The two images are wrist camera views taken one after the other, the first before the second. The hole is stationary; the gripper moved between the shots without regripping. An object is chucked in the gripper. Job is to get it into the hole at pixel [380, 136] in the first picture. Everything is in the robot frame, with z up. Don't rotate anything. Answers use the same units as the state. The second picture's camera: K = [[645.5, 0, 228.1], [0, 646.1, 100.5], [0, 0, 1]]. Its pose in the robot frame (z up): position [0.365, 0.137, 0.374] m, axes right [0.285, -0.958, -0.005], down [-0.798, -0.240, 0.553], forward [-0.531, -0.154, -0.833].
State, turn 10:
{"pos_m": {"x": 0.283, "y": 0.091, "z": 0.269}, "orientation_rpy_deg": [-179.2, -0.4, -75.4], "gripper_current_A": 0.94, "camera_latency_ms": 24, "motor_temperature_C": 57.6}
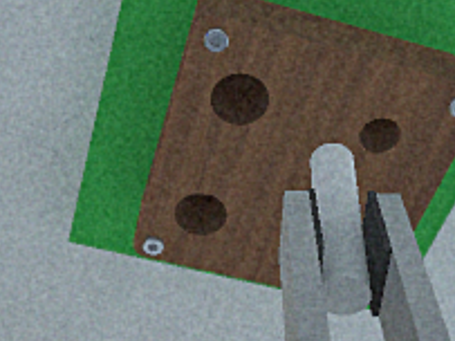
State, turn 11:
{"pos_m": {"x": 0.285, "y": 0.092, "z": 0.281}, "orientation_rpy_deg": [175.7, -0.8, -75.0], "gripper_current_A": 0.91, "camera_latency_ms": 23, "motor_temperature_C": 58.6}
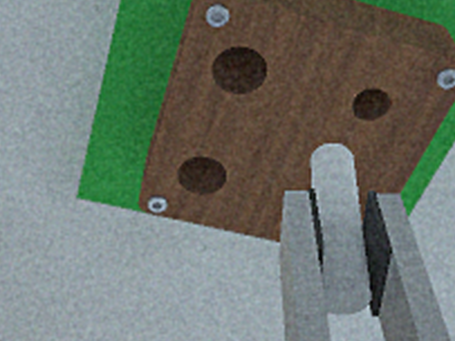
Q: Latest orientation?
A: [175.7, -0.8, -75.0]
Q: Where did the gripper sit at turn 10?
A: {"x": 0.283, "y": 0.091, "z": 0.269}
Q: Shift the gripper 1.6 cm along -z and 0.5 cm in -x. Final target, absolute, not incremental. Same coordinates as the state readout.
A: {"x": 0.280, "y": 0.092, "z": 0.265}
